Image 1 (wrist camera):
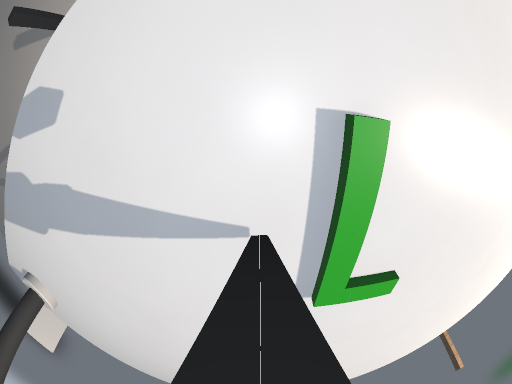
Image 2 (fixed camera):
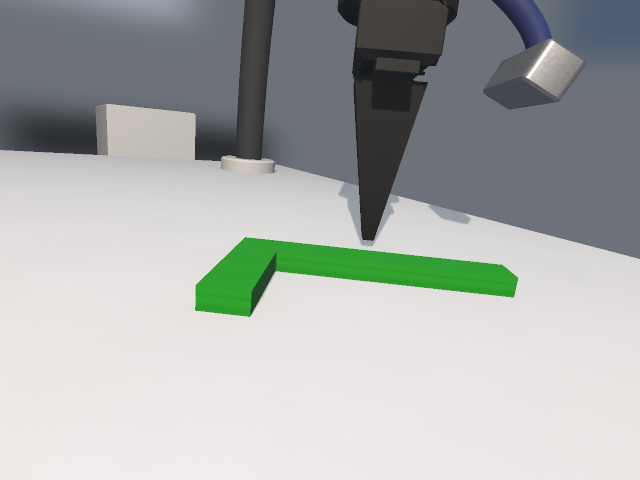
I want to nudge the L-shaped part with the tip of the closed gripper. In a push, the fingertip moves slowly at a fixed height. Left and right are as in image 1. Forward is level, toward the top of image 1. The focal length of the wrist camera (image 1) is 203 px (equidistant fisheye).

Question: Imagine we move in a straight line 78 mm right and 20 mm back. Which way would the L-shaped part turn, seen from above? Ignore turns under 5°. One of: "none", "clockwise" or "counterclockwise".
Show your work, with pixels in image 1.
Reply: The push goes from [259, 239] to [368, 256].
In image 1, it goes mostly right.
The center of mass is at [354, 253].
The push's line passes through the center of mass.
Pushing right, through the center of mass, slides it with almost no turn.
Answer: none
